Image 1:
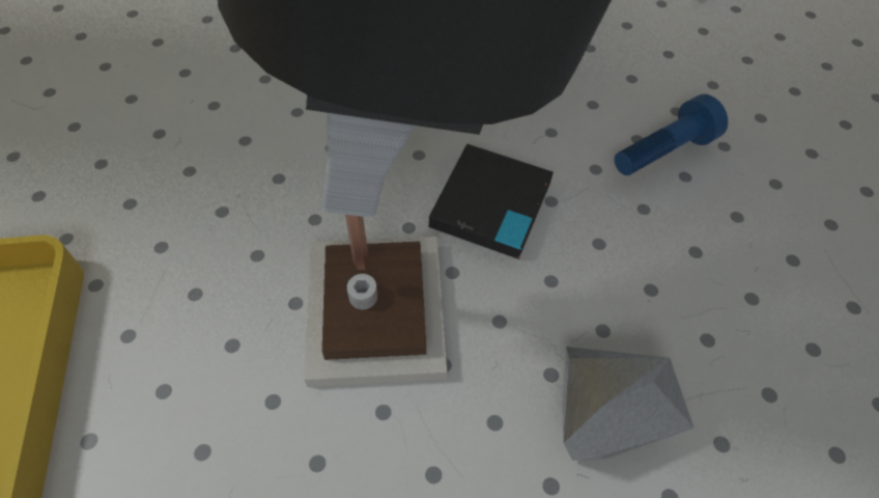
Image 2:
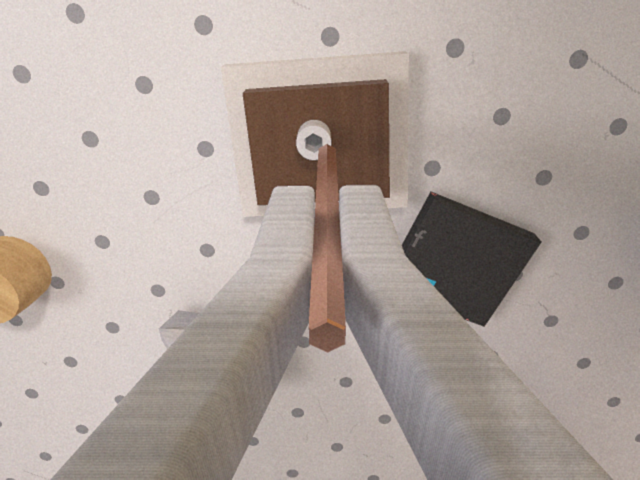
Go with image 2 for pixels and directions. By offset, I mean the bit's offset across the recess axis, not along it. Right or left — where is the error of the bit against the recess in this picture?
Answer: Right
